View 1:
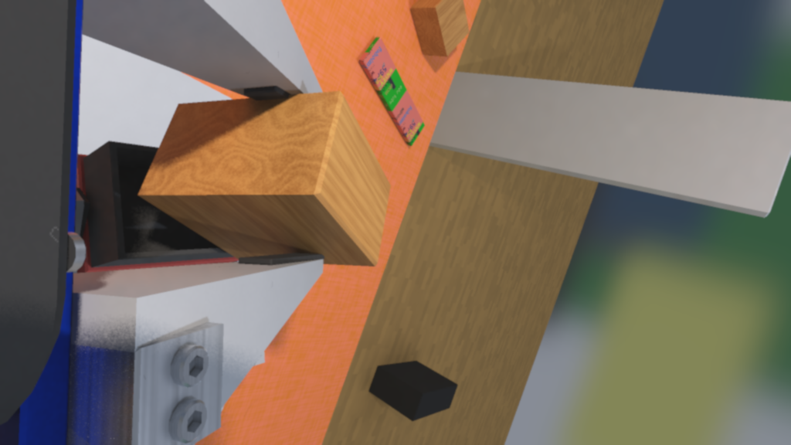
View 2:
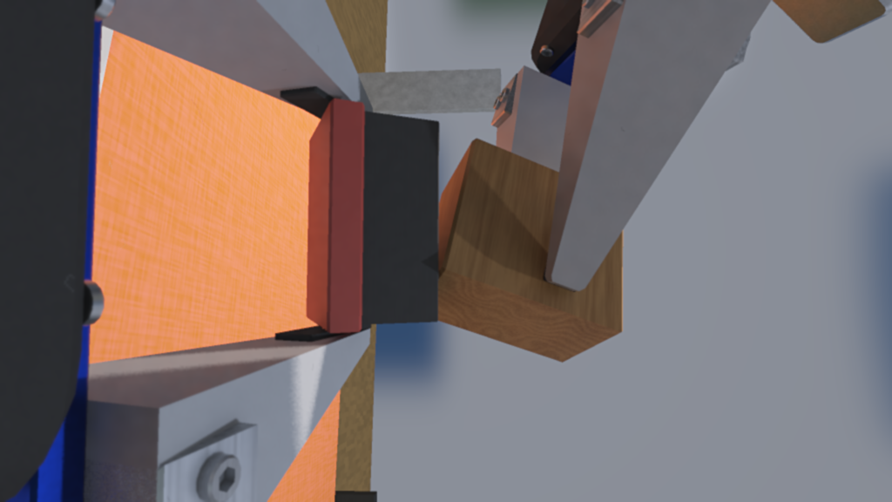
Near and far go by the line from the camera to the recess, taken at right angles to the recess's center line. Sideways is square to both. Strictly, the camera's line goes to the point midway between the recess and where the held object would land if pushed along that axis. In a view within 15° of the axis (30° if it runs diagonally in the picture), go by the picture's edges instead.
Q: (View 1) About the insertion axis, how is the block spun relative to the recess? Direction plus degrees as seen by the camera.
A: CW 24.5°
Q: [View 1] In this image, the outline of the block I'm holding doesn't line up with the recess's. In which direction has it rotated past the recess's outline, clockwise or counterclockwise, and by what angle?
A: Clockwise, 24.5°.
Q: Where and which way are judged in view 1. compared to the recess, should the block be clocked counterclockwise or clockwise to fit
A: counterclockwise
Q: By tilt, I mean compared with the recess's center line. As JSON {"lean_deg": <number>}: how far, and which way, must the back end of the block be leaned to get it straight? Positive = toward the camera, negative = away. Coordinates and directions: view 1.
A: {"lean_deg": 13.9}
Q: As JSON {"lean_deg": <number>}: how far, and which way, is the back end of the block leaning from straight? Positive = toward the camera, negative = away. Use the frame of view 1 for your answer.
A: {"lean_deg": -13.9}
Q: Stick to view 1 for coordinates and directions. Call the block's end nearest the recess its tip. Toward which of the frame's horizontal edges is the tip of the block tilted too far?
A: Toward the top edge
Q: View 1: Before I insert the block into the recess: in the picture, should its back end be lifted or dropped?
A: Lifted
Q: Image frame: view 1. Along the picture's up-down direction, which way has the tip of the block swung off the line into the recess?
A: Upward
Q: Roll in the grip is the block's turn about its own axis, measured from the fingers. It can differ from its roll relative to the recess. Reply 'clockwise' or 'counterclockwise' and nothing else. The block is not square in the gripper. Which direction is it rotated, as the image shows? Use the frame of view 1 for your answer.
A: clockwise
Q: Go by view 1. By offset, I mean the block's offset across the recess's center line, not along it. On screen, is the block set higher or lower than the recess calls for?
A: higher
